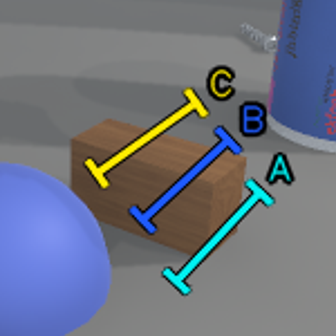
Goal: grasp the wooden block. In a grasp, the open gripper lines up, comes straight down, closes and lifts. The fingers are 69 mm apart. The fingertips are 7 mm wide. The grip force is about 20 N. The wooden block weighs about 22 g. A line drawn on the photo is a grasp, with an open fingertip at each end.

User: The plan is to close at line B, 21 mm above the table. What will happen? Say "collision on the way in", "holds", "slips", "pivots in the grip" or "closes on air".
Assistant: holds
